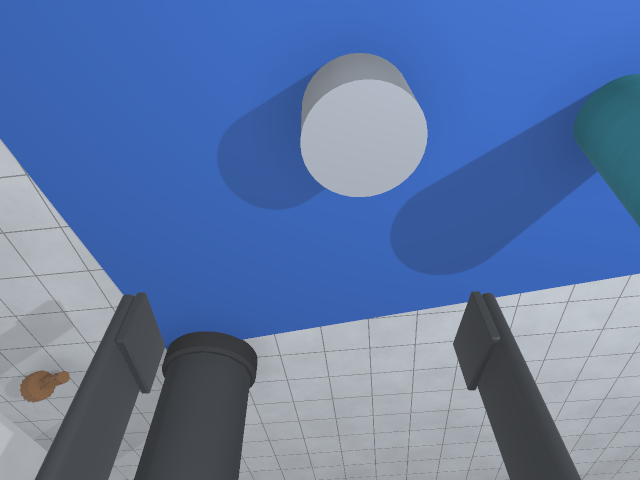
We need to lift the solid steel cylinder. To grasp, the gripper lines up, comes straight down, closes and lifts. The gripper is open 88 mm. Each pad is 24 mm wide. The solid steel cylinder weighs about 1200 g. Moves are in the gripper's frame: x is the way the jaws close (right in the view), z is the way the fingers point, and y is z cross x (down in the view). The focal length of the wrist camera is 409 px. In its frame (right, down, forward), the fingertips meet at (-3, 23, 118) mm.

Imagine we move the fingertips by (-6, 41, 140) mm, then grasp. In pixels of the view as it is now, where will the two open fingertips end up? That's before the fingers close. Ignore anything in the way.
(229, 184) and (371, 184)

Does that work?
No

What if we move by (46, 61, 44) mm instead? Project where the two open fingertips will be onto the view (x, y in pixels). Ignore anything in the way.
(313, 331) and (500, 329)
